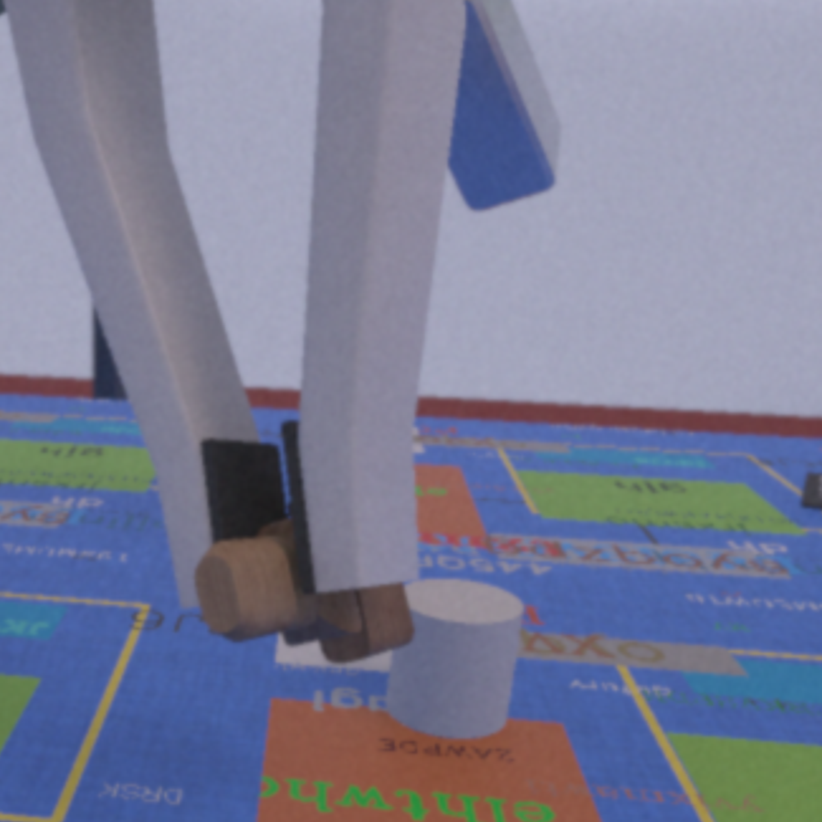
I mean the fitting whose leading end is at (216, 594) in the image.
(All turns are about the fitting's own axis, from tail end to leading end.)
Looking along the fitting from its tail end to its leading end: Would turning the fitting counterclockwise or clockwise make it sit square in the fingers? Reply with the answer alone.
counterclockwise
